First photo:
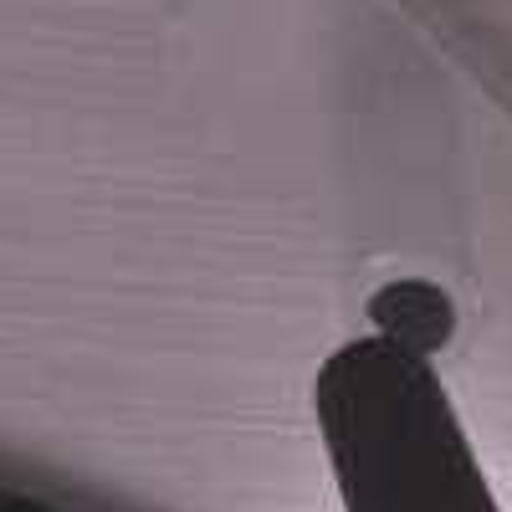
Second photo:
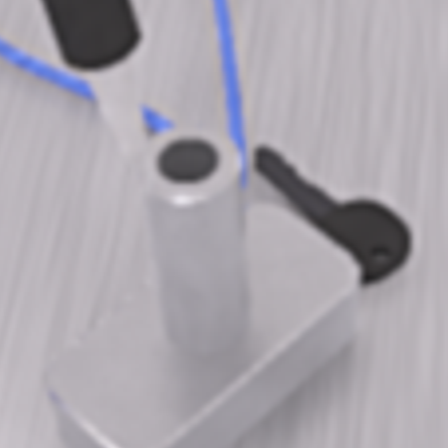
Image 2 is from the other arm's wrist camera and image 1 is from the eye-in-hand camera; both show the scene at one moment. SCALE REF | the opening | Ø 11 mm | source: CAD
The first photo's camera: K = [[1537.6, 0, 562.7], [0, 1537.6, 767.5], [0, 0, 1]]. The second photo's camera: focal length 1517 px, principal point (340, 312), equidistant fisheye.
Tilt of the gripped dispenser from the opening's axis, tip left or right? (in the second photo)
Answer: Right

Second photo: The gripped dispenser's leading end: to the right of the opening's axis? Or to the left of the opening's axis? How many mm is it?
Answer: 7 mm left

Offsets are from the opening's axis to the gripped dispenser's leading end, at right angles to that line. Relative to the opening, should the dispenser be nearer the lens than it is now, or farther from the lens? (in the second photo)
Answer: Farther

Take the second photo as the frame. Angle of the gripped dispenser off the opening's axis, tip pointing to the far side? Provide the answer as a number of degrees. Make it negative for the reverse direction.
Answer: -9.1

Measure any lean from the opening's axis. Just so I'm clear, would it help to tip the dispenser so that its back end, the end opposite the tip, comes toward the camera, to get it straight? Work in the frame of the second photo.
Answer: Yes
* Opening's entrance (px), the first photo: (410, 319)
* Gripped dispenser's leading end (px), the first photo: (334, 285)
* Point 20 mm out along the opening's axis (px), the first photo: (419, 415)
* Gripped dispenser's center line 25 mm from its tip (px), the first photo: (367, 371)
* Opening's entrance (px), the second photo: (188, 160)
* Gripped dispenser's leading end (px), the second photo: (152, 196)
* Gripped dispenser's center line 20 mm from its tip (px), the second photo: (120, 101)
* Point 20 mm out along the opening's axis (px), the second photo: (178, 75)
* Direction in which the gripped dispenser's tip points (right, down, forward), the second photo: [0.18, 0.69, 0.70]
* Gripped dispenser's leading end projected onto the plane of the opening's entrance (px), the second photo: (153, 201)
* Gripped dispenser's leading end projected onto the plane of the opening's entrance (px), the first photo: (334, 280)
